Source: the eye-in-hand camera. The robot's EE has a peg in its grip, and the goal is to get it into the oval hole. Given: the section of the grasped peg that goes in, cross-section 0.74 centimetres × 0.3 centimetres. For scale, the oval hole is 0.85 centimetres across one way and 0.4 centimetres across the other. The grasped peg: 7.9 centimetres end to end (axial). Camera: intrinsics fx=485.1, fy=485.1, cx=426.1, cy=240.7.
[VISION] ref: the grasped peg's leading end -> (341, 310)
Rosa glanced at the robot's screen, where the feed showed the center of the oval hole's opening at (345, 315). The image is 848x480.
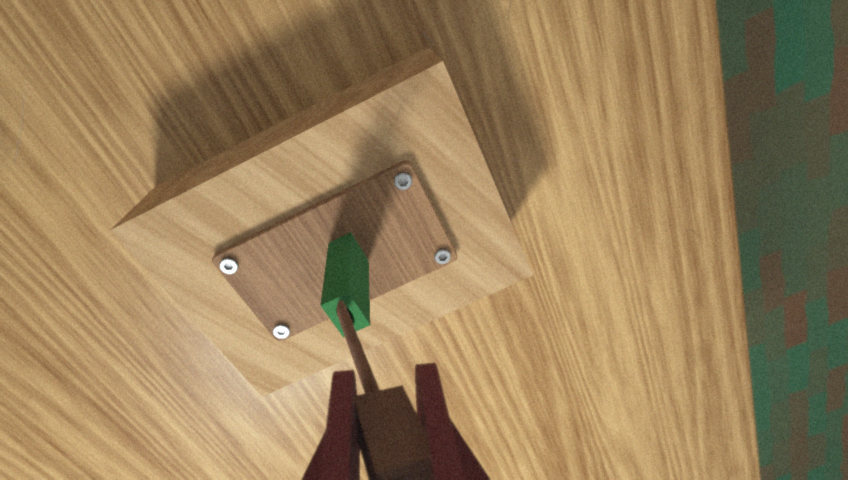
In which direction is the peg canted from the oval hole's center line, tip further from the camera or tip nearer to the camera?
Further
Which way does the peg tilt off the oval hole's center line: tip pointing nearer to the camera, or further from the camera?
Further
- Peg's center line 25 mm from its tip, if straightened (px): (338, 365)
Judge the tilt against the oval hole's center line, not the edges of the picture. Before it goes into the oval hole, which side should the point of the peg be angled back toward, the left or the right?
It should be angled back toward the right.
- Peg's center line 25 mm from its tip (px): (355, 346)
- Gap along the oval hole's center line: 0.8 mm
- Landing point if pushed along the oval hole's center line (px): (341, 309)
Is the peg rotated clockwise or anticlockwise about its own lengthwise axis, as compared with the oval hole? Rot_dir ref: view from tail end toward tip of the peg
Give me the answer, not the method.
Clockwise
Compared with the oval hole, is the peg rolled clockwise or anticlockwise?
Clockwise
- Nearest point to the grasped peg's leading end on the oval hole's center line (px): (345, 317)
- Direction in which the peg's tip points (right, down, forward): [-0.31, -0.25, 0.92]
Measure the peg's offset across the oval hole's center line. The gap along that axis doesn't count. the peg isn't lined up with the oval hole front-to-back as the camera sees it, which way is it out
forward, toward the camera
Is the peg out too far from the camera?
No
